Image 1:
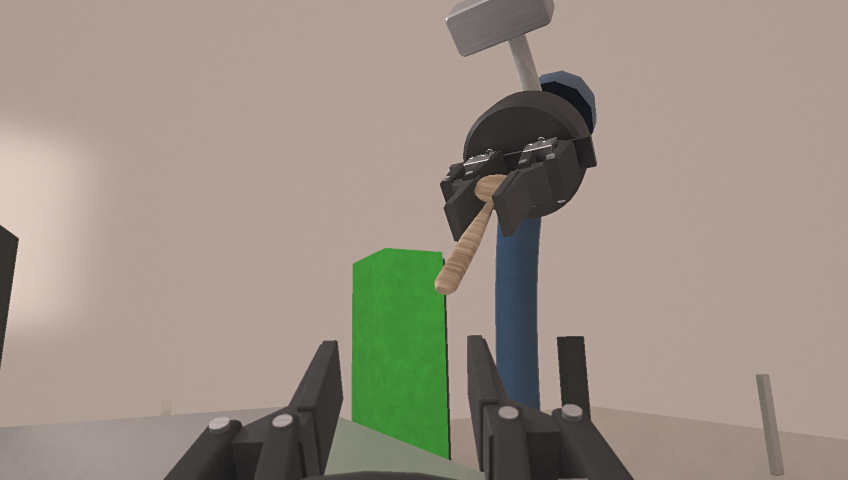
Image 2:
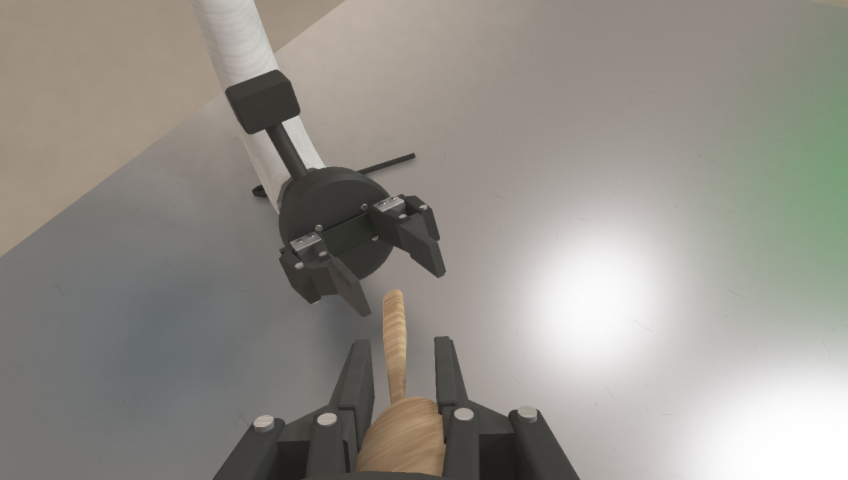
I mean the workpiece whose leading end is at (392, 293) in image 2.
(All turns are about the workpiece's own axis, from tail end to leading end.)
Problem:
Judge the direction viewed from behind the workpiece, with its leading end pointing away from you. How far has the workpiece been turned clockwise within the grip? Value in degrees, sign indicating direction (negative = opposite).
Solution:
-27
